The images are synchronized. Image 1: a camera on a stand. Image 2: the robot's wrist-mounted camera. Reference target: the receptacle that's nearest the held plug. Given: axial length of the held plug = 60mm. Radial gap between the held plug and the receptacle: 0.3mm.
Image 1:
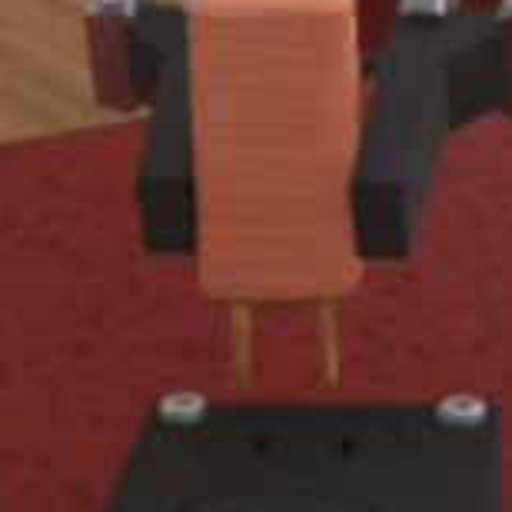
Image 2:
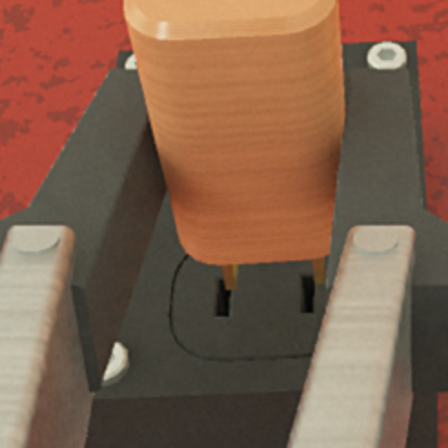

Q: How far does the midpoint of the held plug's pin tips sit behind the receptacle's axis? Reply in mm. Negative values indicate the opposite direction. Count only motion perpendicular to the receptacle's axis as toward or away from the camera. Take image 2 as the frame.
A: -2.2
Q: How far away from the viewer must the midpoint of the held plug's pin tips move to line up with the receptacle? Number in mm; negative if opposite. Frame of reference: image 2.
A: 2.2
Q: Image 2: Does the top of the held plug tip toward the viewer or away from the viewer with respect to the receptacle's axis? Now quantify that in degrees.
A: toward, 2.0 degrees
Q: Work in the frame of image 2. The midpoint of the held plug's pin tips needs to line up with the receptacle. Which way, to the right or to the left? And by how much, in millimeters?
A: left, 2.1 mm
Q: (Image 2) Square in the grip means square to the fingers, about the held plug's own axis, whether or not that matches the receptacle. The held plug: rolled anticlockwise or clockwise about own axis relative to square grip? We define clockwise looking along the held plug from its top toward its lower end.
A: anticlockwise
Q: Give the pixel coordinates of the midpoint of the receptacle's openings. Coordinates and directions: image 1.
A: (302, 444)
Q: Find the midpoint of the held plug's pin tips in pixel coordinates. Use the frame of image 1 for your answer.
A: (286, 385)
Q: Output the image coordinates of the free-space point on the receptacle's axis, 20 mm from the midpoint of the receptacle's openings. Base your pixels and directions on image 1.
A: (297, 317)
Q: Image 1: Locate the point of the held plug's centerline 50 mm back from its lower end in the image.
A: (273, 56)
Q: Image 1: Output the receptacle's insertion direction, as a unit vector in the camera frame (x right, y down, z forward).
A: [0.02, 0.96, 0.30]
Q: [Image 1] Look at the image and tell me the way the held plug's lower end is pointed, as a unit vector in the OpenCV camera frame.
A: [0.02, 0.96, 0.26]
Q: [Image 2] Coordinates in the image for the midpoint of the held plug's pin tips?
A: (276, 270)
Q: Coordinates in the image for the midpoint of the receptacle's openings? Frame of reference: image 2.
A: (265, 294)
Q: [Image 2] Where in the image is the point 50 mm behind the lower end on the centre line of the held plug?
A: (239, 26)
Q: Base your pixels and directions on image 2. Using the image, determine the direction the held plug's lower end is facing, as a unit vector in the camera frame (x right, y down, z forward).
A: [-0.01, 0.65, 0.76]
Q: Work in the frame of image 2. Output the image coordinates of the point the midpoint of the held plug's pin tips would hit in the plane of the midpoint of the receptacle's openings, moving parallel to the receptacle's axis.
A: (281, 303)
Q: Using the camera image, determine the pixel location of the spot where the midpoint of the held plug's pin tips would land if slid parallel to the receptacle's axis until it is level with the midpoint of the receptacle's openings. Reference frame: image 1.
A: (288, 439)
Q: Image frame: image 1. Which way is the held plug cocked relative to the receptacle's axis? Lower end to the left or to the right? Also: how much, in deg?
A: left, 0.1 degrees
